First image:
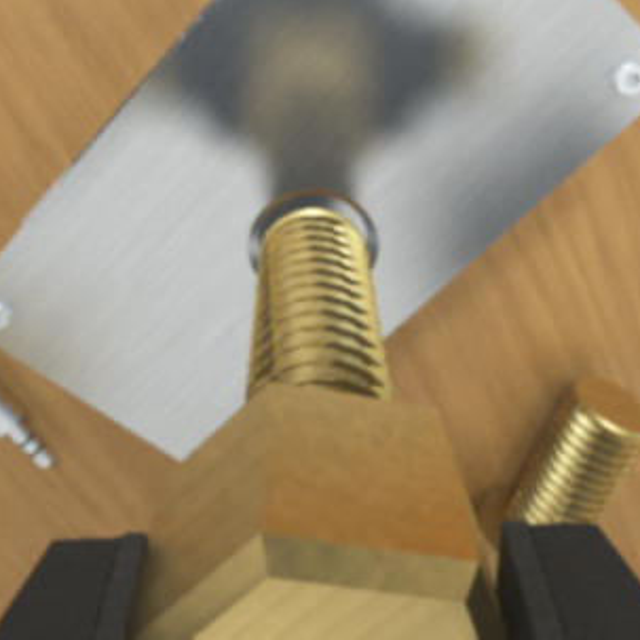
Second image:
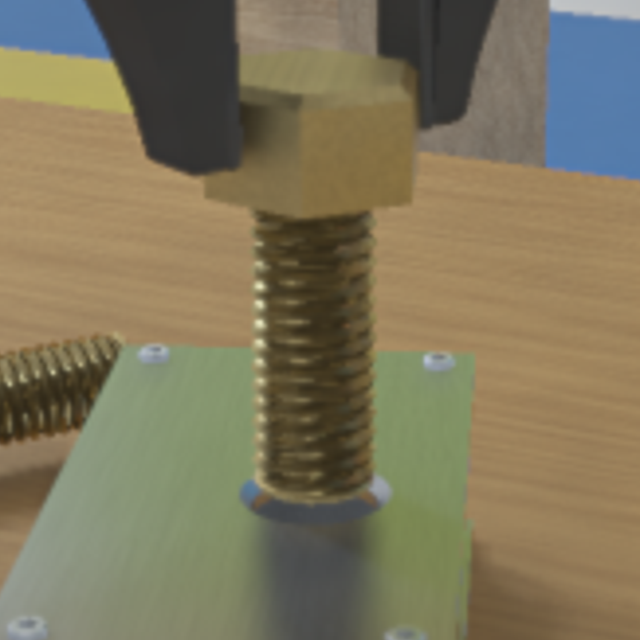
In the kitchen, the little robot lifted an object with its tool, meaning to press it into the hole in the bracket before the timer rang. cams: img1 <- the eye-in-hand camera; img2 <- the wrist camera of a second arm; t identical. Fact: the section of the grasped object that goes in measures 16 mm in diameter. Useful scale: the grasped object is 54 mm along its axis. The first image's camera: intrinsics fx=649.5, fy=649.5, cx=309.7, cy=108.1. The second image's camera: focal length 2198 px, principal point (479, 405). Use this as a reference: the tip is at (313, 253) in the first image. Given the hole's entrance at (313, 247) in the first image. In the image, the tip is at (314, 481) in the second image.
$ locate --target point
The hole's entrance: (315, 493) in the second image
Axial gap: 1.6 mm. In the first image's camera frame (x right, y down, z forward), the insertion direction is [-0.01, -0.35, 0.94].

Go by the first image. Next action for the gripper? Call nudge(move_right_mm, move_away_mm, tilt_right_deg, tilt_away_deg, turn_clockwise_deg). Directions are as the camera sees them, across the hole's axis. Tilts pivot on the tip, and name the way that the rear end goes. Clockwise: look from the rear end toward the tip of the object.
nudge(0.0, 0.1, 0, 0, 0)
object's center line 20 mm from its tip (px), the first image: (316, 348)
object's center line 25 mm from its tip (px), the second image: (313, 299)
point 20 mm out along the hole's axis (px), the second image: (313, 349)
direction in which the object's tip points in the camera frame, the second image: [-0.02, 0.93, 0.37]
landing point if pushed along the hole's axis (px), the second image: (315, 493)
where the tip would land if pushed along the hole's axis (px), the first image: (313, 247)
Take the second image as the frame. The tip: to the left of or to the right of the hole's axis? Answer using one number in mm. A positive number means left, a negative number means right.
0.0
